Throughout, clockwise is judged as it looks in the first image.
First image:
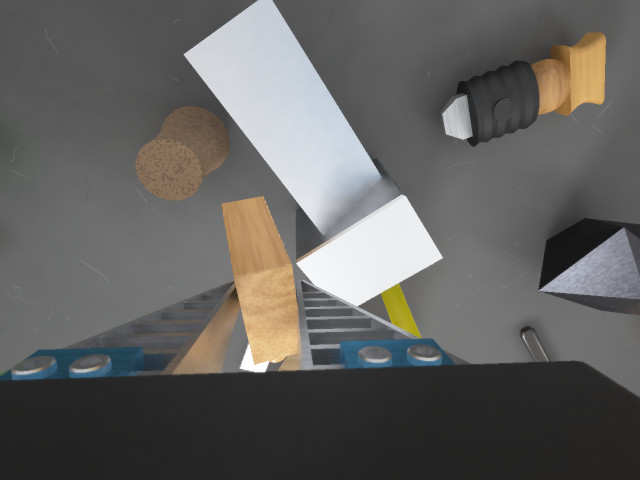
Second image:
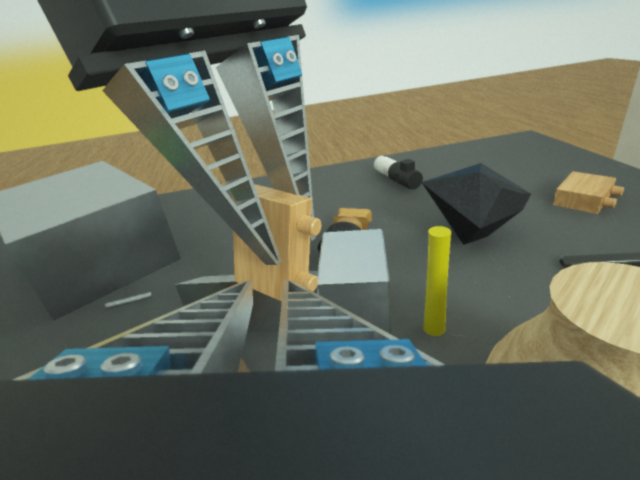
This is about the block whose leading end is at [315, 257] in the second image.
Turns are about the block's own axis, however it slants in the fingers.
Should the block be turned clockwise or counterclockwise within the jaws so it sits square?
clockwise
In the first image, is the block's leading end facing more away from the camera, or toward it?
away
